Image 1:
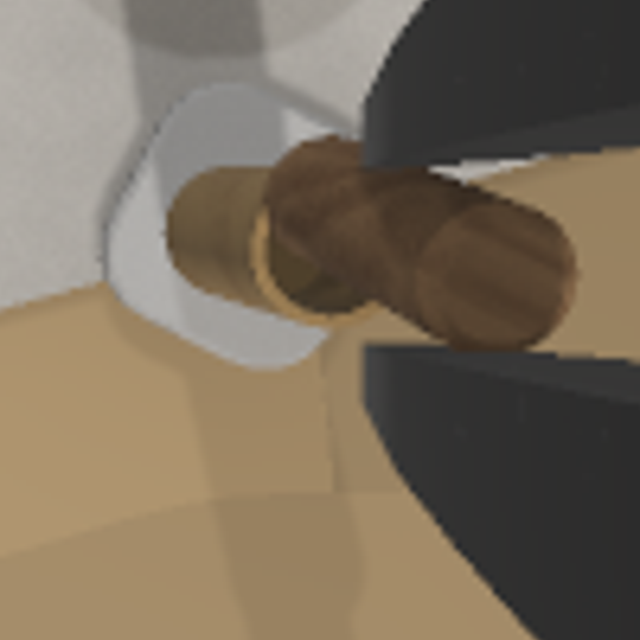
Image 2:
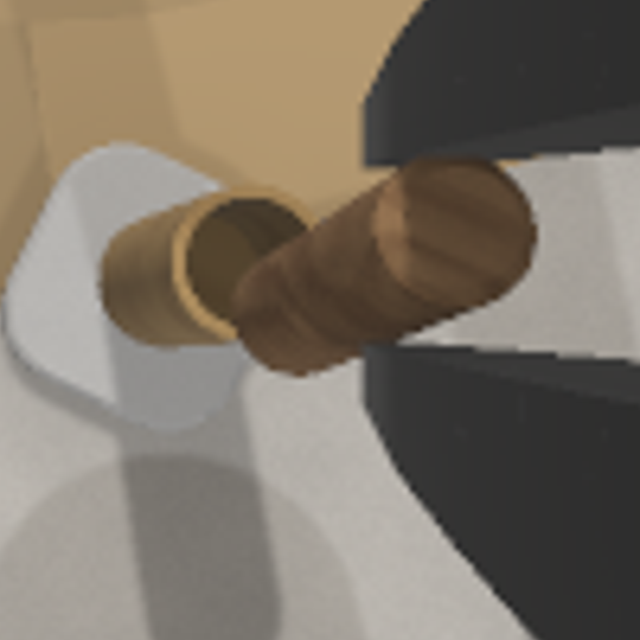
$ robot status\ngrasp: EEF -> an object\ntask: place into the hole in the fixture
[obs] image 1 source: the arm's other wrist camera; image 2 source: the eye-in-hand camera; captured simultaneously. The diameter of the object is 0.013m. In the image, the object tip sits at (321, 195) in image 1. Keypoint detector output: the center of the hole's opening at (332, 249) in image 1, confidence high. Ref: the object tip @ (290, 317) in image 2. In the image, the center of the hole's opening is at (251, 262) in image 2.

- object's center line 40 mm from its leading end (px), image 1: (477, 271)
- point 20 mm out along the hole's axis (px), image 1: (401, 262)
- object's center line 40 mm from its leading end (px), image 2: (437, 239)
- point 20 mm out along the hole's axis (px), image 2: (311, 249)
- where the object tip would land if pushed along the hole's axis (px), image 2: (277, 318)
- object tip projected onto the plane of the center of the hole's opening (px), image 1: (308, 193)
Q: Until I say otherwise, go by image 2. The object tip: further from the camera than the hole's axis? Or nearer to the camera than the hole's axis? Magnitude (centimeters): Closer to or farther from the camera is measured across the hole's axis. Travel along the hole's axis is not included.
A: further, 0.17 cm
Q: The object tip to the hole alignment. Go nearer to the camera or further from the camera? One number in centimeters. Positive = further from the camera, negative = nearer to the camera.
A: -0.17
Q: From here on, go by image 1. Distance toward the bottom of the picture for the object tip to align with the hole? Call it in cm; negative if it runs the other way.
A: 0.56
